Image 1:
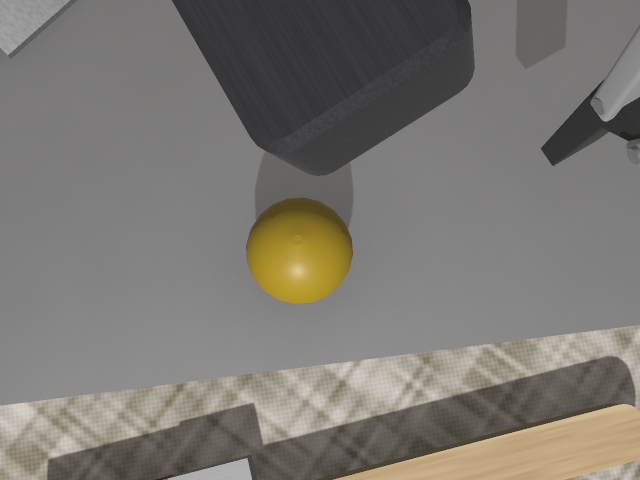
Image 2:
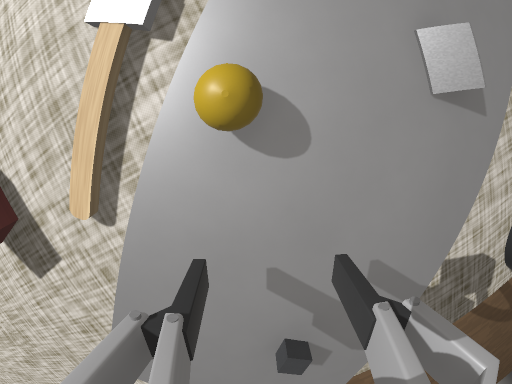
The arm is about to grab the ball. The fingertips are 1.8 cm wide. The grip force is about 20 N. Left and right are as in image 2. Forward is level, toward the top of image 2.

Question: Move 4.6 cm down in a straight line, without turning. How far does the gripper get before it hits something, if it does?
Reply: About 3.7 cm
